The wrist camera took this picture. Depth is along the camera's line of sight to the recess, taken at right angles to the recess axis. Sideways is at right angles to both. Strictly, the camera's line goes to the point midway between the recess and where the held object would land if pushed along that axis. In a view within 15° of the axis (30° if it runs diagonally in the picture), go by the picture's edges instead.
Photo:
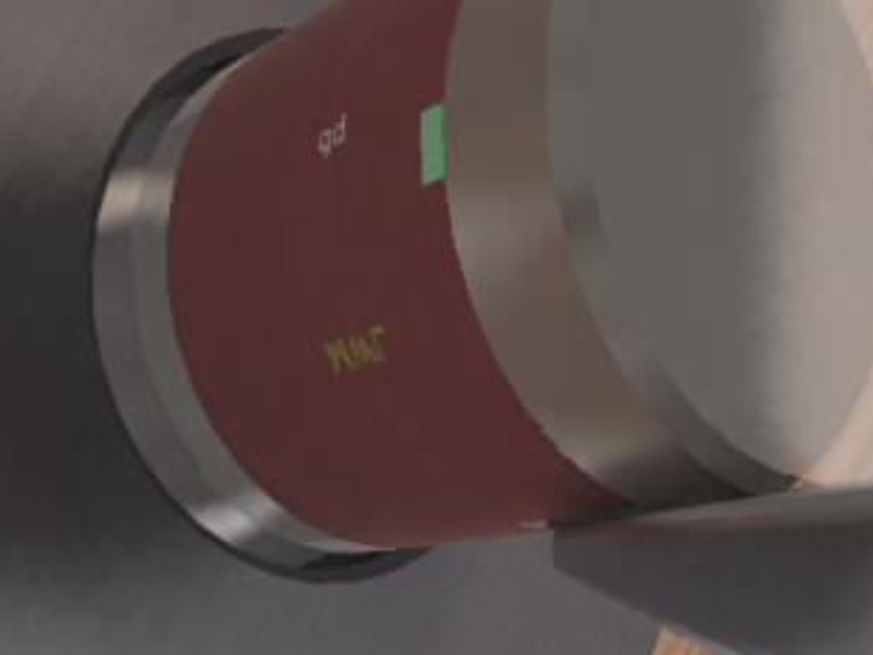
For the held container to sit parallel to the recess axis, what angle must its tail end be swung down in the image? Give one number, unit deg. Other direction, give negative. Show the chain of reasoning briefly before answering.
Leading end at (332, 305)
50 mm back along its center line: (650, 200)
If it were straight, that would be at (650, 199)
The difference has a component of 0.9 px down in the image
At about 10.13 px/mm, that's 0.9 / 10.13 = 0.1 mm
Its tail end leans asin(0.1 / 50) = 0° that way
So: 0

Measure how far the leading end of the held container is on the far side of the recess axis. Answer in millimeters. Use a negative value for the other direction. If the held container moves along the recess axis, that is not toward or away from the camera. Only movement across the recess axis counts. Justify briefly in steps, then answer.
Leading end at (332, 305), recess at (324, 309)
Gap along the axis ≈ 1.6 mm
Pushed straight in, it lands at (324, 308)
Its miss has a component of 0.5 px farther from the camera
Scale that way ≈ 5.95 px/mm
Offset = 0.5 / 5.95 = 0.1 mm
So: 0.1
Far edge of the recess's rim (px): (503, 249)
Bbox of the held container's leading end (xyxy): [135, 70, 502, 537]
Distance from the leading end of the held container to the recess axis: 0.2 mm
